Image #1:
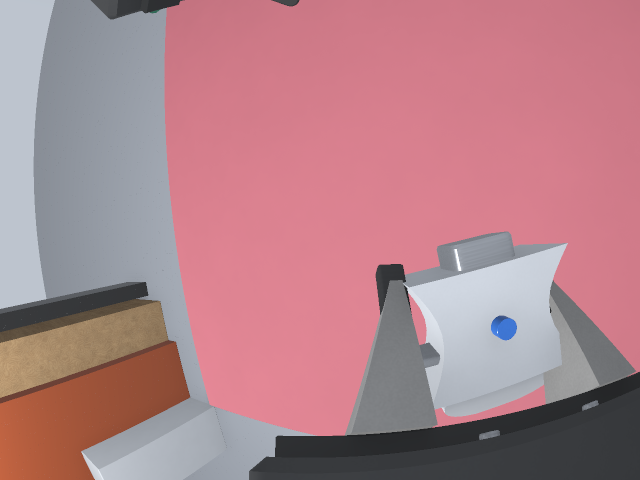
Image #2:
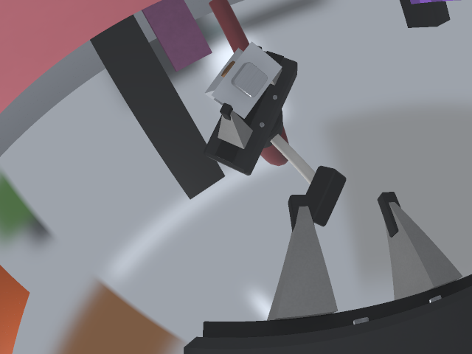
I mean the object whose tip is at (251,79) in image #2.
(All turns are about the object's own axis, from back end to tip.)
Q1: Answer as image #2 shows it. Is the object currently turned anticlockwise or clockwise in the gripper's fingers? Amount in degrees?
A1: 6° clockwise
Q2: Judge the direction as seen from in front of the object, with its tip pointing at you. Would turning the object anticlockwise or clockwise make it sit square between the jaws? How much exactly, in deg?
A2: 6° anticlockwise
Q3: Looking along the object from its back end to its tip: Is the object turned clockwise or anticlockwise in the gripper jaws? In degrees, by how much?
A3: 6° anticlockwise
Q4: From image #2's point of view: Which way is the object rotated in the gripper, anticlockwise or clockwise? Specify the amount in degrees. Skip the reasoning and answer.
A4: 6° clockwise
